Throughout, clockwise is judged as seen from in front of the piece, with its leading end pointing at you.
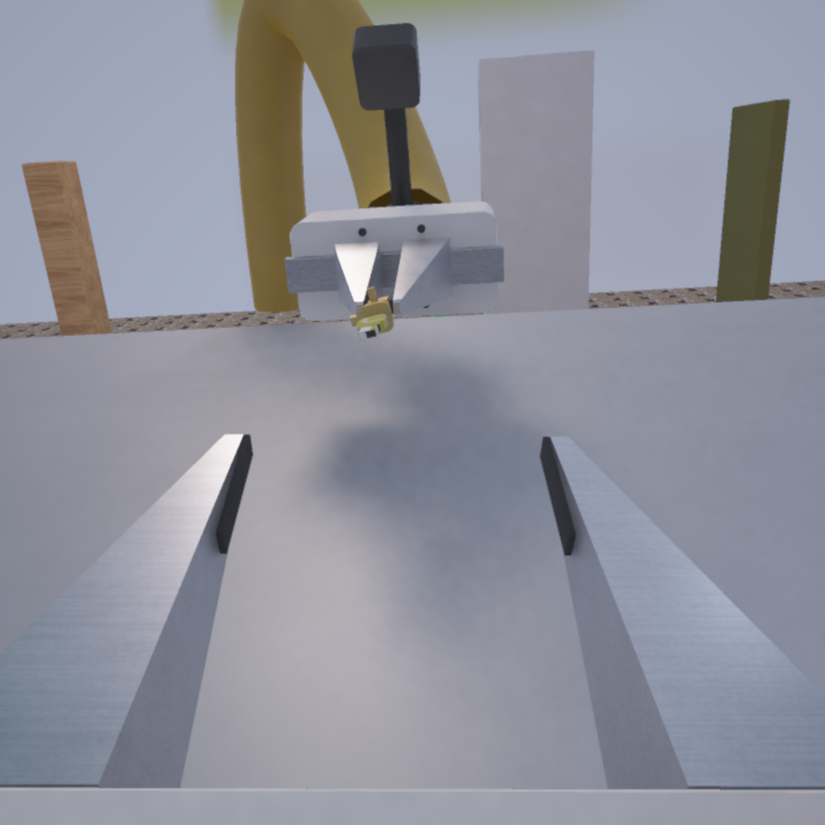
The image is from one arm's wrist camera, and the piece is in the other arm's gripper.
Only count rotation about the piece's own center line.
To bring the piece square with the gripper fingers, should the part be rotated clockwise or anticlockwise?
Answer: Clockwise

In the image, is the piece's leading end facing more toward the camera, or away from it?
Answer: Toward

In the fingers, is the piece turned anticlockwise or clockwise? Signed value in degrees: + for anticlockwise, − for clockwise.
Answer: +11
